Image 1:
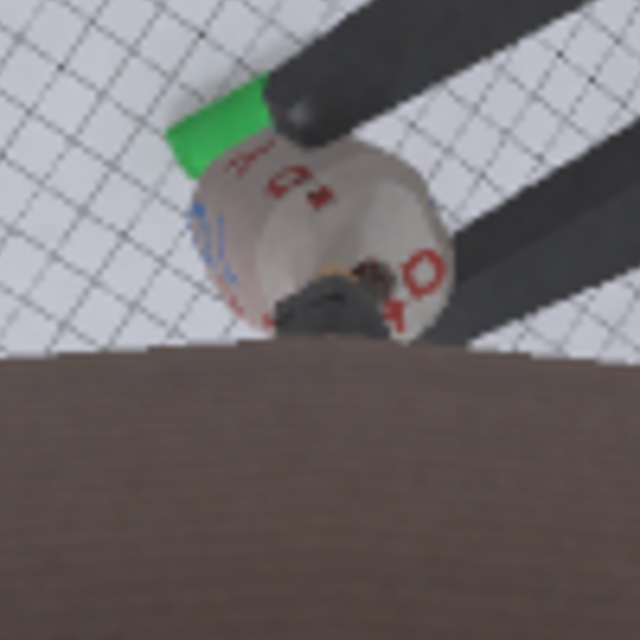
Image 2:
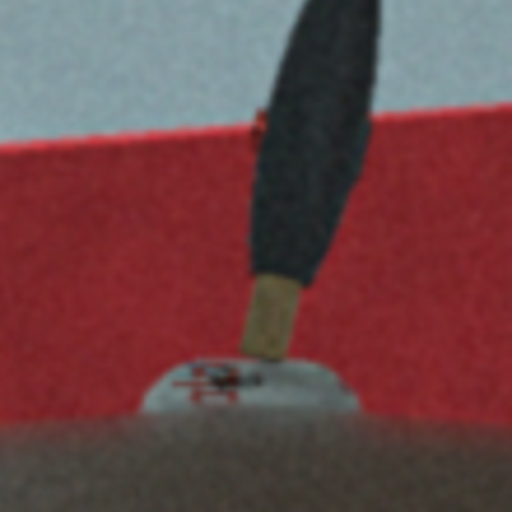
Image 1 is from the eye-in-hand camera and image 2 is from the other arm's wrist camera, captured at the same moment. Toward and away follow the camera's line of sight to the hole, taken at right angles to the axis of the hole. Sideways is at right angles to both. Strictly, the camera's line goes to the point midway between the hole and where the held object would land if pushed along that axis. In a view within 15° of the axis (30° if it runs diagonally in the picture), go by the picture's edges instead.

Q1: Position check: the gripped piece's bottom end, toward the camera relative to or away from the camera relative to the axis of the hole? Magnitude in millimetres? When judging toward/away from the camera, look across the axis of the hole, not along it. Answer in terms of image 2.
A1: 3 mm away
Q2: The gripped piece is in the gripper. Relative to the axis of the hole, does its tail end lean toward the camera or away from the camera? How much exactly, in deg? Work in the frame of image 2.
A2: 23° away
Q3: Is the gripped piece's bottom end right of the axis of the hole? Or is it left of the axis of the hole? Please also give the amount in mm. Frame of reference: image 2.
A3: 2 mm right
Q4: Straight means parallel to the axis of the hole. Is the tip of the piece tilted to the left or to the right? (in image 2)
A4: The tip is tilted to the left.
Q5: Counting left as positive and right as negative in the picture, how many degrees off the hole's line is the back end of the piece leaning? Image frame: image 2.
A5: -13°
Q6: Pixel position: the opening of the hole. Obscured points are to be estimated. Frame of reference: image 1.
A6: (372, 284)
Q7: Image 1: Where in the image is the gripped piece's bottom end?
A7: (333, 287)
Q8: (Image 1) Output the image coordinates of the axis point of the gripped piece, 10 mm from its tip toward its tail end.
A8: (332, 321)
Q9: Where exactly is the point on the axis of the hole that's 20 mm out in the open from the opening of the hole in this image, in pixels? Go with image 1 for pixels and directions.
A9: (498, 359)
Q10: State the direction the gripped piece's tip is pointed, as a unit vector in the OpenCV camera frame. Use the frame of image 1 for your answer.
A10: [0.00, -0.15, 0.99]
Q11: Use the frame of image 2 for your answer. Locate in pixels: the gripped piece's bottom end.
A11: (261, 358)
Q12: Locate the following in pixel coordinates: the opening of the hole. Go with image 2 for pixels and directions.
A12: (235, 381)
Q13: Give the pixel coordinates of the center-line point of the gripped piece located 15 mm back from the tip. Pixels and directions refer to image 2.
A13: (303, 178)
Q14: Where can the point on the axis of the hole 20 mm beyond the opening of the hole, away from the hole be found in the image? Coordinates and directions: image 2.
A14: (235, 125)
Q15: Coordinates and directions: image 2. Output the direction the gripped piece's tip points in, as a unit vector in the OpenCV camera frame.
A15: [-0.23, 0.96, -0.18]
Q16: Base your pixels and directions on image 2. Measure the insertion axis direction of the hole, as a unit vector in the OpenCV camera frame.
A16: [0.00, 0.98, 0.21]
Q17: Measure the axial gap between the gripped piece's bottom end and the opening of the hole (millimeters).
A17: 1
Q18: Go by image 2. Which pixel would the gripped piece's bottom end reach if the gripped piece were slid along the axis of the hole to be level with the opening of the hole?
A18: (261, 368)
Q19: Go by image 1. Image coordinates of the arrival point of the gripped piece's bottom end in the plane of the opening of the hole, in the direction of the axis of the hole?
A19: (328, 284)
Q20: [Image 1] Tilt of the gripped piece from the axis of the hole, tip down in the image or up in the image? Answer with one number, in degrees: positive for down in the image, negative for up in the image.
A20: -12
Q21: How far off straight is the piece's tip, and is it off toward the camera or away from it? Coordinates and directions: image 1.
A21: 23°, away from the camera
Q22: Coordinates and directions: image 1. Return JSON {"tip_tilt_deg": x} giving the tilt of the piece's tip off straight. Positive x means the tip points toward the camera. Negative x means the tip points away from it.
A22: {"tip_tilt_deg": -23}
